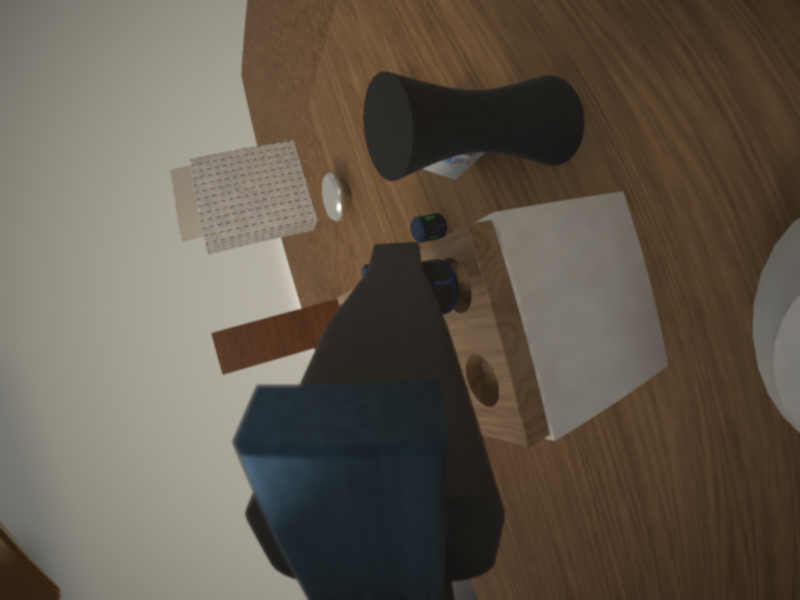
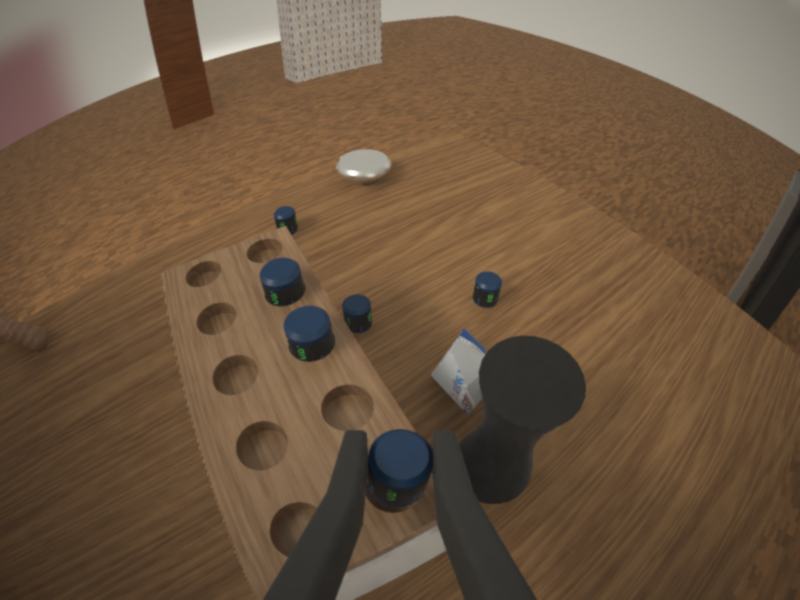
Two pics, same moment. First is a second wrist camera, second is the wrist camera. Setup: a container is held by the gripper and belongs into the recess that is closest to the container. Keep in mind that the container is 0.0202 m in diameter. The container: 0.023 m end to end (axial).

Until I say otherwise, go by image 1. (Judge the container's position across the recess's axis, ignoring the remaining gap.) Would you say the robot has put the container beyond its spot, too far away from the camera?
No
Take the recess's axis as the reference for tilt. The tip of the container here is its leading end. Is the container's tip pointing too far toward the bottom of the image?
Yes
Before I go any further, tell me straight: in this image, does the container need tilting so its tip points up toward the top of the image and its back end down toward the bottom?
Yes
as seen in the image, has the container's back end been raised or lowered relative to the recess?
it's been raised.
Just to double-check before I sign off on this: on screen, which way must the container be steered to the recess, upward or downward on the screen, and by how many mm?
Downward, 0.9 mm
